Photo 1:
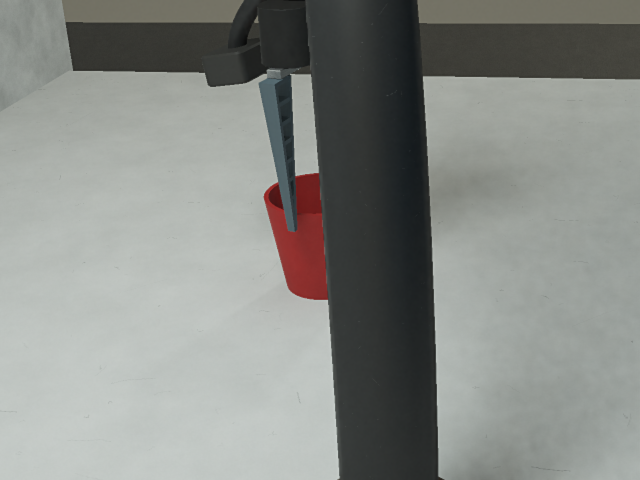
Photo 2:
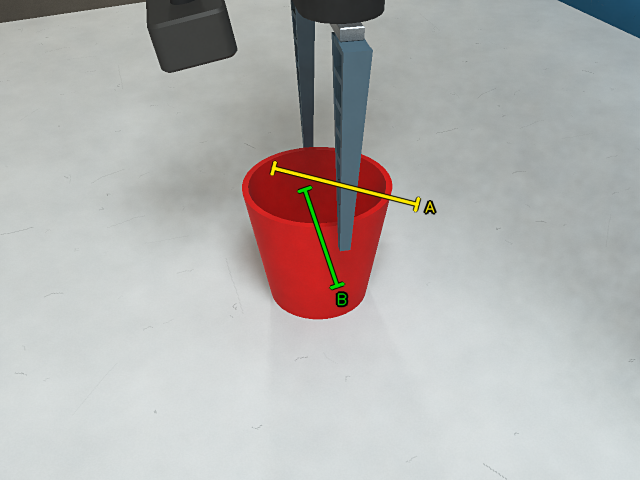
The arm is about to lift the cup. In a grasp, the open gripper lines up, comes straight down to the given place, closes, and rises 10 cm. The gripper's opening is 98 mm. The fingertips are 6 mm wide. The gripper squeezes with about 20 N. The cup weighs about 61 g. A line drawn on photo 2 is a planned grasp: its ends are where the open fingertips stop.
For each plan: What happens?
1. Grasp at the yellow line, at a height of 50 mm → A finger catches its edge, and pushes it aside.
